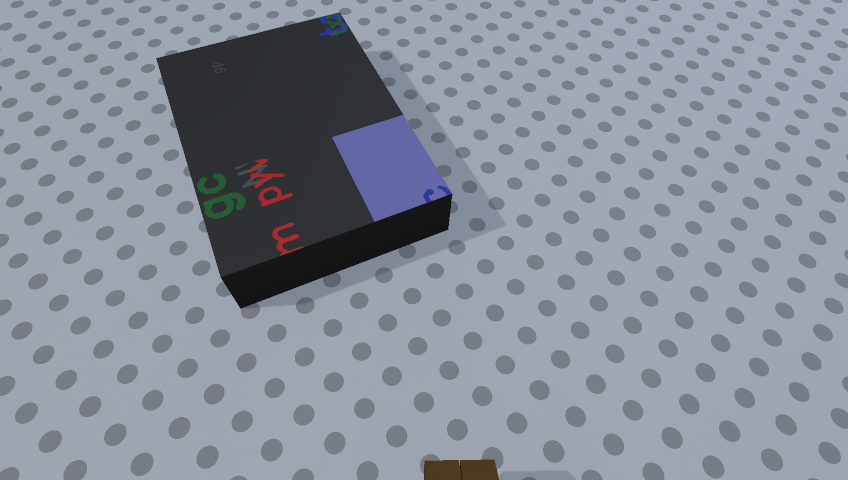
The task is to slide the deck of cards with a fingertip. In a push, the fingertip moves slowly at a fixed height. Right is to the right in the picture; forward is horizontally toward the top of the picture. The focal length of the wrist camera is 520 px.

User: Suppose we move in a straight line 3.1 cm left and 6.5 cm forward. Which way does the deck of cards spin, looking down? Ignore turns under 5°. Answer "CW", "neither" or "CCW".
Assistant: neither

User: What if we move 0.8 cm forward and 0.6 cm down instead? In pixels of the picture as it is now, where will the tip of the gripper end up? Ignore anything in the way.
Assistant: (454, 443)

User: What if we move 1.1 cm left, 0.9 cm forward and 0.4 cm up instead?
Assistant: (407, 430)
